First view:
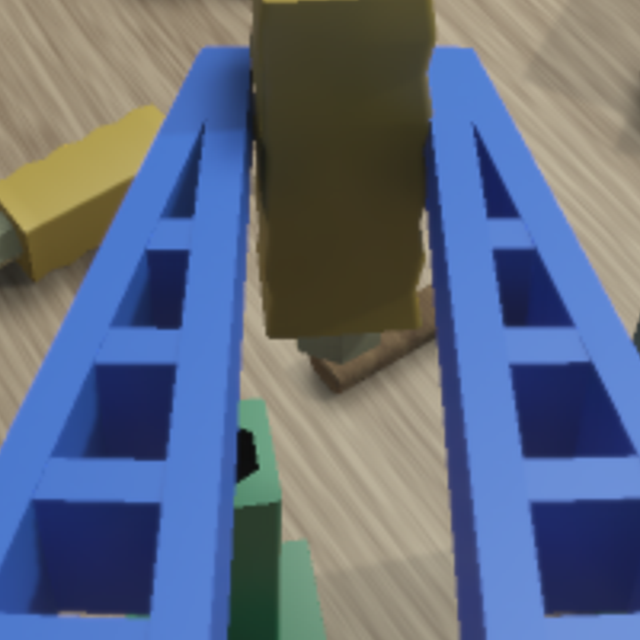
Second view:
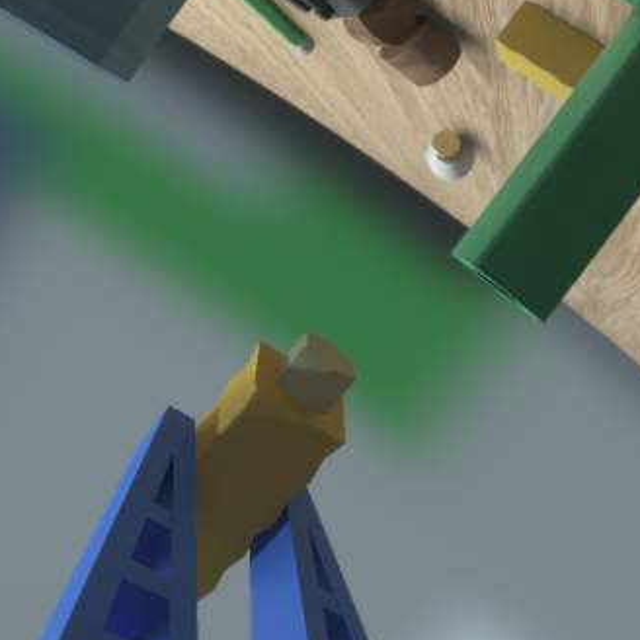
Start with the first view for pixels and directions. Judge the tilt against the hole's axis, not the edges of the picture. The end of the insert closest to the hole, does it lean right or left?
It leans right.

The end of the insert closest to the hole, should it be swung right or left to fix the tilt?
It should be swung left.

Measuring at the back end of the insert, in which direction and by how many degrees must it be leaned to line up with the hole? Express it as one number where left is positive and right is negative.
-2°

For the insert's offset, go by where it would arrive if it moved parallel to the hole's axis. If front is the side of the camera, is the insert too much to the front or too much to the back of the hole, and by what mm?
Too much to the back, 1.7 mm.

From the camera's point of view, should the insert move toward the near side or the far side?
Toward the near side.

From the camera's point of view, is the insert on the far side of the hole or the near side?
The far side

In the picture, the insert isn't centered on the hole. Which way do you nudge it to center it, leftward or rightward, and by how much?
Leftward, 12.0 mm

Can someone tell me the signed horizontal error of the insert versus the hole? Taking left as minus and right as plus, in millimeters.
+12.0 mm

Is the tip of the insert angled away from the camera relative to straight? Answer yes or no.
no

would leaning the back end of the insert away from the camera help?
no

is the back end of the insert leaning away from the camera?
yes

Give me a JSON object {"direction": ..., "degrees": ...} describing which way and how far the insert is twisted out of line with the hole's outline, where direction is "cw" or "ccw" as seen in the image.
{"direction": "cw", "degrees": 4}
